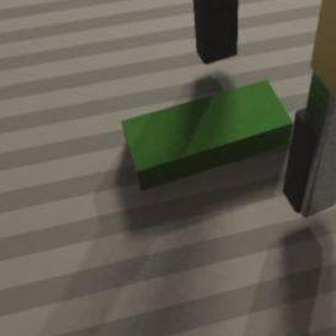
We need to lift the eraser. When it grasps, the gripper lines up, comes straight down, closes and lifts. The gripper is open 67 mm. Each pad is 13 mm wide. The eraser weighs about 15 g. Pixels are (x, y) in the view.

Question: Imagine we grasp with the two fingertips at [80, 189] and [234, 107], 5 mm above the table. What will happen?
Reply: A finger hits the eraser on the way in.
